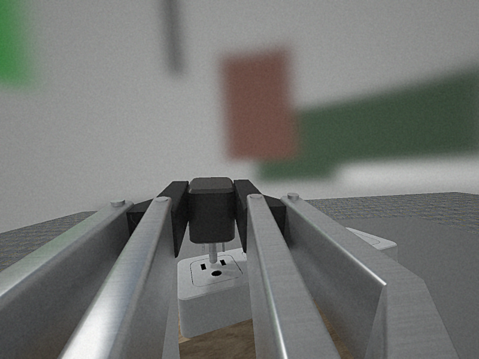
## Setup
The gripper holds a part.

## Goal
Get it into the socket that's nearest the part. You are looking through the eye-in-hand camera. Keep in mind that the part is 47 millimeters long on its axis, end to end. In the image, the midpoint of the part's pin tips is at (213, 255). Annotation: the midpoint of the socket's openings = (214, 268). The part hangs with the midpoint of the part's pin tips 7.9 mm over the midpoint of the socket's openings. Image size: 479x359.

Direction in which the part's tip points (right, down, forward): [-0.01, 0.97, 0.26]
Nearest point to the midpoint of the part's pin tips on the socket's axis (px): (213, 255)
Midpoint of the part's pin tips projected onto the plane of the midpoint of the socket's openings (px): (214, 267)

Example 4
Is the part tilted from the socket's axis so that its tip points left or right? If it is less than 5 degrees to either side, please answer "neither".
neither

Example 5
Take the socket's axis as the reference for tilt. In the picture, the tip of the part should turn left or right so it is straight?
right

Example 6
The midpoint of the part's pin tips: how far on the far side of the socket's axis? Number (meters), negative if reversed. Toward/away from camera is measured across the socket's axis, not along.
+0.0014

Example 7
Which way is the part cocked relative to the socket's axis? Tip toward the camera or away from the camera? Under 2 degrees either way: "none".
Away
